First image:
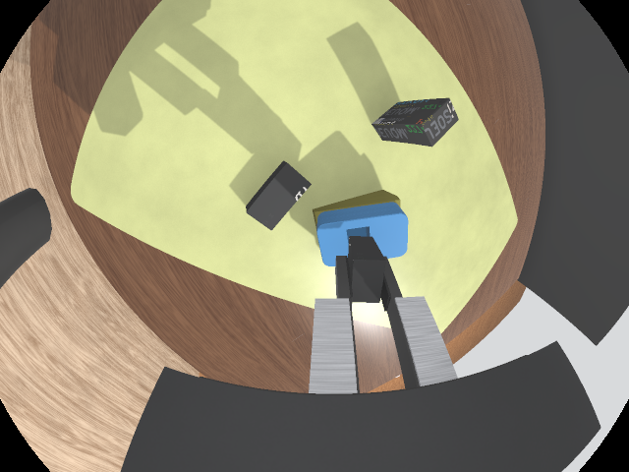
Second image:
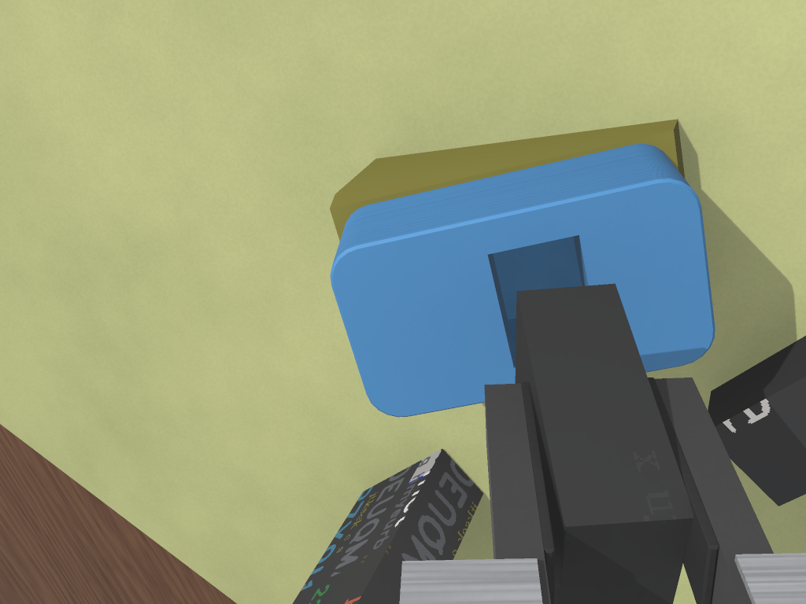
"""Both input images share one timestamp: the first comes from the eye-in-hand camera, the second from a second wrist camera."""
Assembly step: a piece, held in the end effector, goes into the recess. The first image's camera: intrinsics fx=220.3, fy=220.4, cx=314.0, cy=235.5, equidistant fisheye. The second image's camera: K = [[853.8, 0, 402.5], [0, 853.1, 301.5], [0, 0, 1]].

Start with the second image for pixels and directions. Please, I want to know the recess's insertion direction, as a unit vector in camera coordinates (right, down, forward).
[0.05, -0.44, 0.90]
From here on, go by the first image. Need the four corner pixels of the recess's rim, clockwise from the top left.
(346, 229), (369, 226), (371, 254), (349, 257)
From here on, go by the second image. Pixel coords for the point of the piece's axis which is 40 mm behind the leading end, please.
(611, 536)
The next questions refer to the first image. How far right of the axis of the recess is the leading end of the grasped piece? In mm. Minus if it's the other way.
-1.5
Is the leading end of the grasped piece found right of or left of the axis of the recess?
Left
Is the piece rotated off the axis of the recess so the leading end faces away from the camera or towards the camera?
Away
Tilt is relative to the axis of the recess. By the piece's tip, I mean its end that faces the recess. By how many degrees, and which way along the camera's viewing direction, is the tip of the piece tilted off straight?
15° away from the camera
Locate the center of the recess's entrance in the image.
(359, 242)
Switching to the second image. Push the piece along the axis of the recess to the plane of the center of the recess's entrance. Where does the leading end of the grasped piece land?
(553, 303)
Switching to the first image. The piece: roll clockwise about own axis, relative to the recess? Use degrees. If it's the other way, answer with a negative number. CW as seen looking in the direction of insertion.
+10
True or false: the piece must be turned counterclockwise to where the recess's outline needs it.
True
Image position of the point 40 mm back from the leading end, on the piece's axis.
(366, 277)
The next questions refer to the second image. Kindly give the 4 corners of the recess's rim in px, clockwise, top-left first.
(487, 254), (579, 235), (600, 351), (513, 368)
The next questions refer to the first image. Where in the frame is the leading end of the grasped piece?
(359, 252)
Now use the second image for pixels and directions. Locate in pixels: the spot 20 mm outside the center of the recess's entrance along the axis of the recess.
(556, 357)
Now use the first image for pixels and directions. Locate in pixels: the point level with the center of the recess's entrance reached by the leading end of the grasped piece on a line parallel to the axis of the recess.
(357, 242)
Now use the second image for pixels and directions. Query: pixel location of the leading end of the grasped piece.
(562, 339)
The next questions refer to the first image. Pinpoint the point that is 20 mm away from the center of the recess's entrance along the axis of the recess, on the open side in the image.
(363, 257)
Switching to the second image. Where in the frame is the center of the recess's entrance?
(545, 304)
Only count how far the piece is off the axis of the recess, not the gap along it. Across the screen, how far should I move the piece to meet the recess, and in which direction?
1.6 mm to the left
